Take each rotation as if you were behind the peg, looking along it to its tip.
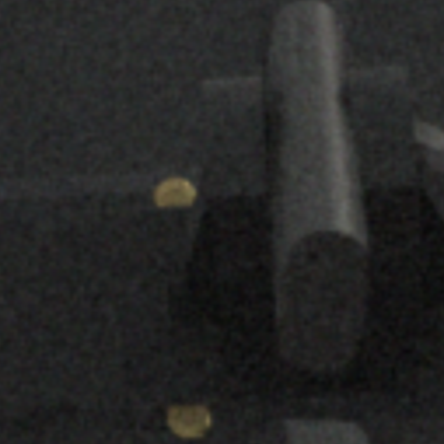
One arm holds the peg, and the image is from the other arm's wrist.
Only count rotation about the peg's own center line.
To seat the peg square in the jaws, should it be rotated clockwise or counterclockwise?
Clockwise
